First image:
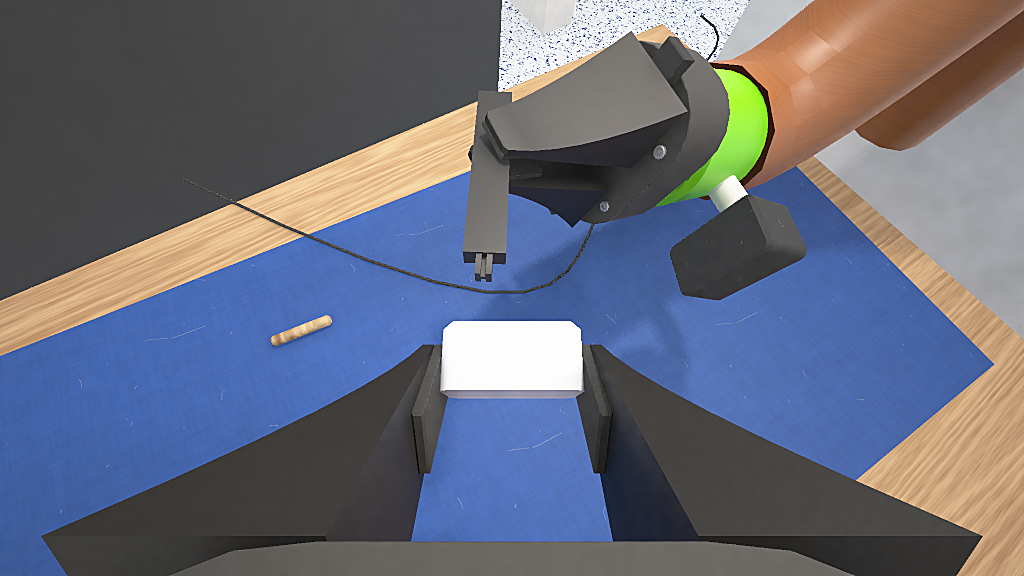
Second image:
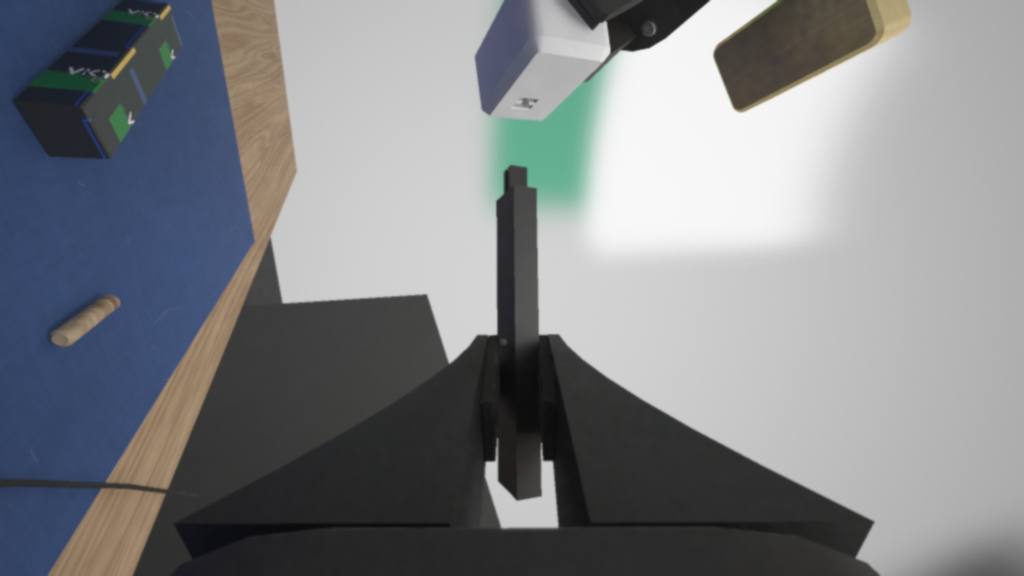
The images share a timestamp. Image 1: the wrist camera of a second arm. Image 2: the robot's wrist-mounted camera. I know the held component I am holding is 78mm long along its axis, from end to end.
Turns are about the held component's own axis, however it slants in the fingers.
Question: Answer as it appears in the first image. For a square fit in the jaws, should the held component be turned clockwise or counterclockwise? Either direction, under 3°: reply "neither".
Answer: clockwise

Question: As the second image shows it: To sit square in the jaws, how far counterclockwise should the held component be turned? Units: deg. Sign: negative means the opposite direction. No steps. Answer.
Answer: +23
